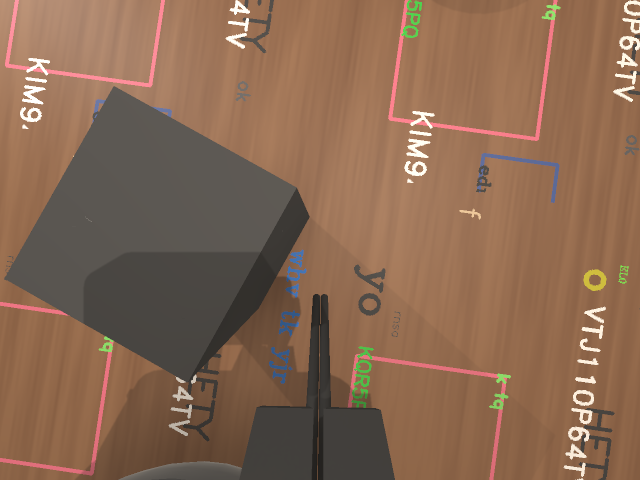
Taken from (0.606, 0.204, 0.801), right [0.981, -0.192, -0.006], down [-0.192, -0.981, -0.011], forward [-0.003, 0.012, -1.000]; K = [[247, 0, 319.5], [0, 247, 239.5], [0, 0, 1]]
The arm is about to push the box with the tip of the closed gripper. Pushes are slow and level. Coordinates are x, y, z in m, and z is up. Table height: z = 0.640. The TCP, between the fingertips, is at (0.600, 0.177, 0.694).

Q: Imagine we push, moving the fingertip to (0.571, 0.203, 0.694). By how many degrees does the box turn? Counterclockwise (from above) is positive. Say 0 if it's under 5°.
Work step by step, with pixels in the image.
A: The push goes from (320, 305) to (242, 261).
In the image, it goes mostly left.
The center of mass is at (212, 236). Projected to the push's height, it's at (200, 236).
The push's line passes through the center of mass.
Pushing left, through the center of mass, slides it with almost no turn.
Answer: 0

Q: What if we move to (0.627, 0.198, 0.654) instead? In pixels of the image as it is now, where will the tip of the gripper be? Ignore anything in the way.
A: (358, 246)

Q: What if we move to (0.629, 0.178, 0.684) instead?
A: (379, 287)

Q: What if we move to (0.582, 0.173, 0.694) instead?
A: (281, 323)

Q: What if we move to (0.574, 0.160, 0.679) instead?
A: (275, 343)
